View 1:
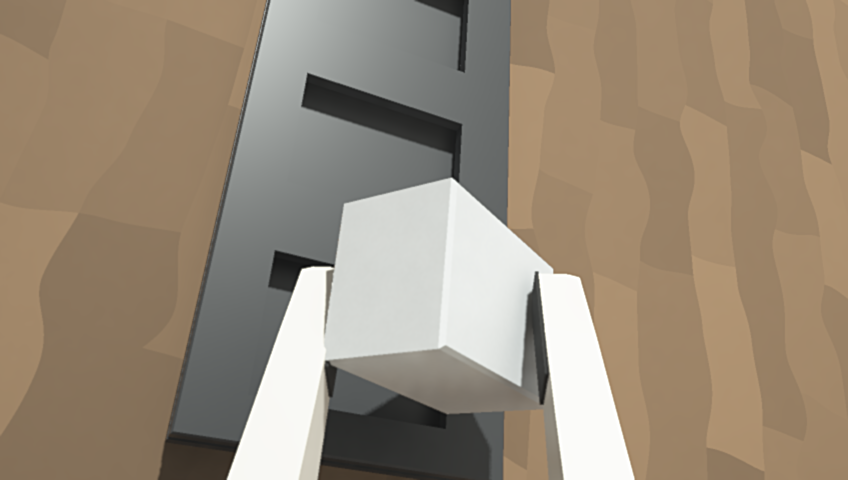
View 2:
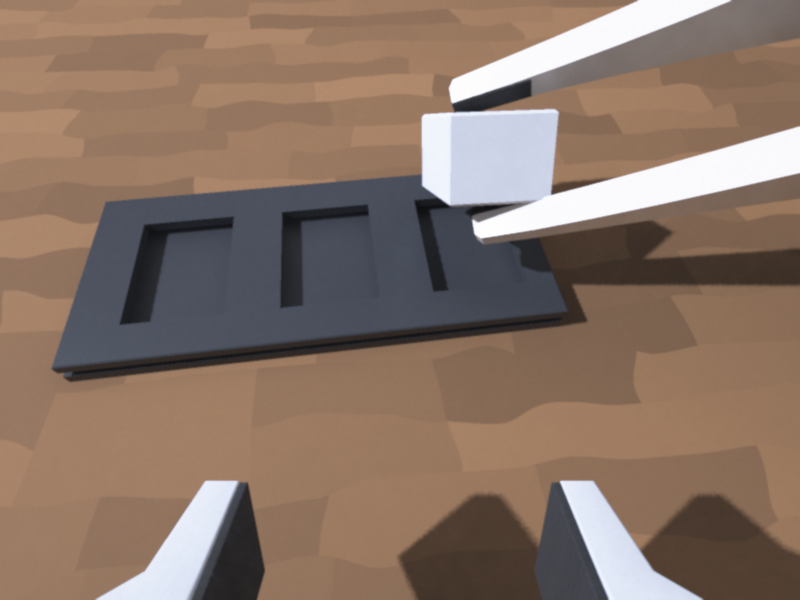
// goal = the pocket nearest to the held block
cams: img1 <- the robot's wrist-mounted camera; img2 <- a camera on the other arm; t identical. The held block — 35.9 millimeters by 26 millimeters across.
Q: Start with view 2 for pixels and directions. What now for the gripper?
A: Tilt the held block's rear end 9° to the right and 33° nearer to the camera, pivoting on its leading end. Shift the held block 1 mm to the left. Then slide it straight in.
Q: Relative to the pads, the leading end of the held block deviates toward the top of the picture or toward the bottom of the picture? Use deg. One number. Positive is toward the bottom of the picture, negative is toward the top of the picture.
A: +58
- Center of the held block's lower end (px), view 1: (395, 315)
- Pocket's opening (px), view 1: (360, 339)
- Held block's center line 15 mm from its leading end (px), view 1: (471, 305)
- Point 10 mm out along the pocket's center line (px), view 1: (378, 323)
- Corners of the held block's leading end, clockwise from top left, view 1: (342, 210), (451, 284), (442, 409), (321, 357)
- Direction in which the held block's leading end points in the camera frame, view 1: [-0.84, 0.16, 0.52]
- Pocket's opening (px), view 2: (467, 238)
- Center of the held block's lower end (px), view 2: (479, 194)
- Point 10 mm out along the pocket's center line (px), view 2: (471, 215)
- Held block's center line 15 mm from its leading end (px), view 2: (481, 138)
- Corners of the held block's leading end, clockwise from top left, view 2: (425, 188), (499, 184), (546, 201), (451, 207)
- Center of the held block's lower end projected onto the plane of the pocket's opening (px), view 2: (470, 237)
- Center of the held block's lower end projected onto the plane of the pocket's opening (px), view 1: (360, 345)
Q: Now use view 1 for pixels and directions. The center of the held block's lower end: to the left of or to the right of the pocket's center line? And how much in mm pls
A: 0 mm
